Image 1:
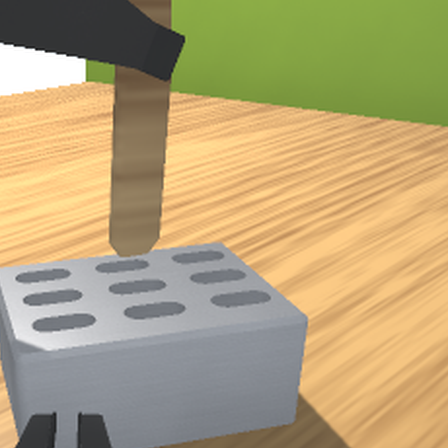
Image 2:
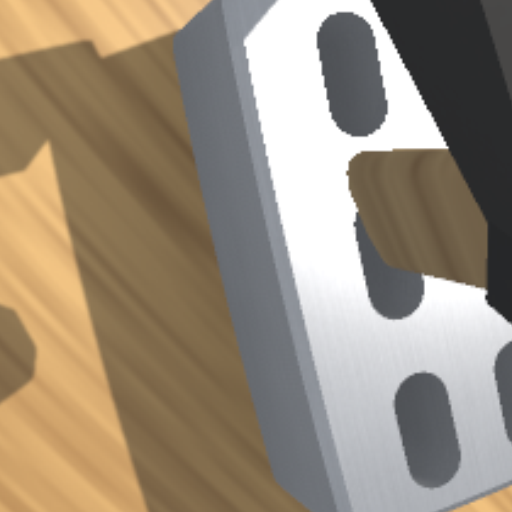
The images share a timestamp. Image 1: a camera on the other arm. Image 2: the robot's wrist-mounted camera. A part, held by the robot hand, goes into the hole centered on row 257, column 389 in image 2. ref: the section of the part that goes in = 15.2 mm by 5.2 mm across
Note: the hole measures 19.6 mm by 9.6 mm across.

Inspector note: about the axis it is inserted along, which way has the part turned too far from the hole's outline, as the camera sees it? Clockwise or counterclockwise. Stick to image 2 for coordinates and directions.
counterclockwise

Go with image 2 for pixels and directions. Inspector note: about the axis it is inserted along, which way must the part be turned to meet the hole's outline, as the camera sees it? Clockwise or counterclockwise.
clockwise

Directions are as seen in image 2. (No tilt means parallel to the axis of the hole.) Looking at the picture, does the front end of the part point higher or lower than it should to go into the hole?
higher

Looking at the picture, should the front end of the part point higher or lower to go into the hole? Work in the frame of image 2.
lower

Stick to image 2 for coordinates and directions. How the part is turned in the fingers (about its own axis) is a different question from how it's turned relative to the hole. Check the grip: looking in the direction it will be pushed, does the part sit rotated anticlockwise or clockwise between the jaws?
It sits rotated anticlockwise between the jaws.

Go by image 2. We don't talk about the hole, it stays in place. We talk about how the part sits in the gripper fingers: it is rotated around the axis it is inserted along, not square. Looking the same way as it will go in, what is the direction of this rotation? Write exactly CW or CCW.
CCW

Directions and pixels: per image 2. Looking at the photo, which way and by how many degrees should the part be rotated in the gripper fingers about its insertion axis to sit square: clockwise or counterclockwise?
clockwise, 13.2°

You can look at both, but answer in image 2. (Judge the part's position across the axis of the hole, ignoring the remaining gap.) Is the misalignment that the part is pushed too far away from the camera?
No

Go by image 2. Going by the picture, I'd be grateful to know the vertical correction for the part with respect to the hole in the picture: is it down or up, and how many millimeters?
Down, 6.6 mm

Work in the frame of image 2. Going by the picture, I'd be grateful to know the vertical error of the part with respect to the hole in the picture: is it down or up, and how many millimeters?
Up, 6.6 mm
